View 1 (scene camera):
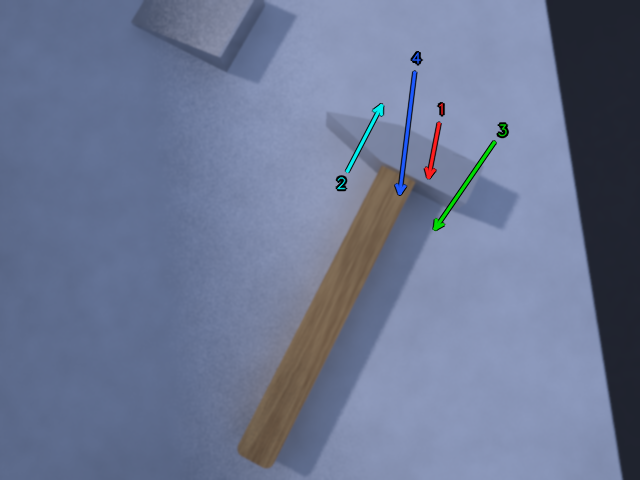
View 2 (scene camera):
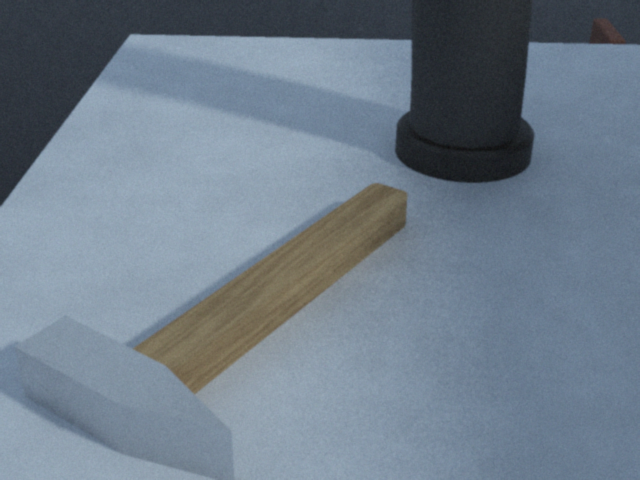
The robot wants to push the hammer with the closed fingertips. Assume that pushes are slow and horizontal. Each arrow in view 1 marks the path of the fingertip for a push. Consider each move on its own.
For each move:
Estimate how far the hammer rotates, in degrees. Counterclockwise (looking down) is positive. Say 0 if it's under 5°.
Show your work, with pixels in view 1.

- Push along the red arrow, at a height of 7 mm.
Center of mass: [401, 177]
Path: [439, 123] to [428, 177]
Looking along the push, its line passes 18 mm left of the center of mass.
Pushing on the left turns it clockwise.
Answer: -21

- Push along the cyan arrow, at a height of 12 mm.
Center of mass: [401, 177]
Path: [347, 171] to [381, 105]
Looking along the push, its line passes 33 mm left of the center of mass.
Pushing on the left turns it clockwise.
Answer: -39
